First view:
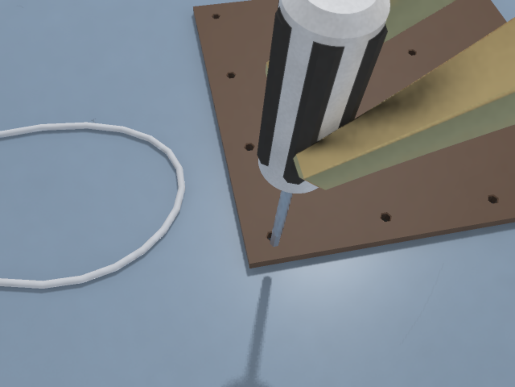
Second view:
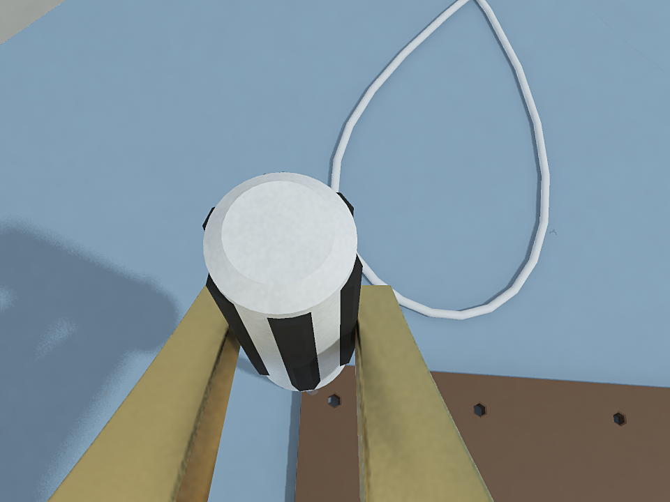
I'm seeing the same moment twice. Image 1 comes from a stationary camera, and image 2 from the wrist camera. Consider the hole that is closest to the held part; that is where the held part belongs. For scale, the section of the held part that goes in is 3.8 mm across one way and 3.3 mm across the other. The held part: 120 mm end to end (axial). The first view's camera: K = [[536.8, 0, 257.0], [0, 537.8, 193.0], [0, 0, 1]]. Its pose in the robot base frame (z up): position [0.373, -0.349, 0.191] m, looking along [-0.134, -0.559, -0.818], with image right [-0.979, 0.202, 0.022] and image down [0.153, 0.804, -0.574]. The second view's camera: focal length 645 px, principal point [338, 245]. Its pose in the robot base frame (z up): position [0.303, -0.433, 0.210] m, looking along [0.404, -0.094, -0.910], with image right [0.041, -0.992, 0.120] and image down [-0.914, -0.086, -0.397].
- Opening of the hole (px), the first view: [272, 236]
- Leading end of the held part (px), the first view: [274, 242]
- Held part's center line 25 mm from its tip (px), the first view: [281, 213]
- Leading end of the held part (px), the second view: [312, 389]
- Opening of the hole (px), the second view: [334, 400]
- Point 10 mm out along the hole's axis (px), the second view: [338, 394]
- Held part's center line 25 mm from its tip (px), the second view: [309, 373]
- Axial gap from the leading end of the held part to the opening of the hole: 8 mm
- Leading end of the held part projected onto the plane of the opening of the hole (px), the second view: [310, 394]
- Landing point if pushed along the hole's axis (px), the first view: [273, 253]

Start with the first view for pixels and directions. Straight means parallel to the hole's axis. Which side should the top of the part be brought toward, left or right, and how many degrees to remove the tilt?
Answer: Left, 3°

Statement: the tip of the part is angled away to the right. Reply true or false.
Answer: false

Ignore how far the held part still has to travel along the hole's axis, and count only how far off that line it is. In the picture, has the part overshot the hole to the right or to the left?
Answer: It has overshot to the right.

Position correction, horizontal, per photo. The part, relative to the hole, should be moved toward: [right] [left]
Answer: Left

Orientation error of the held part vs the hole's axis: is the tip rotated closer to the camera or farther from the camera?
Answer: Farther

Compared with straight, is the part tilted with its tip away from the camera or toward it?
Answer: It's tilted with its tip away from the camera.

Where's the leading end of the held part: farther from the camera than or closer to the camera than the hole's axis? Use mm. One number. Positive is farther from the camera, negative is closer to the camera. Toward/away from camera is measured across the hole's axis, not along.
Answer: -8

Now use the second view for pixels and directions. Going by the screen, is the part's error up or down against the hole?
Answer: The error is up on the screen.

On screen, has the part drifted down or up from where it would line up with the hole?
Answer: Up

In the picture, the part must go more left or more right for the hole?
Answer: More right

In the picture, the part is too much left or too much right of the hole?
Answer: Too much left
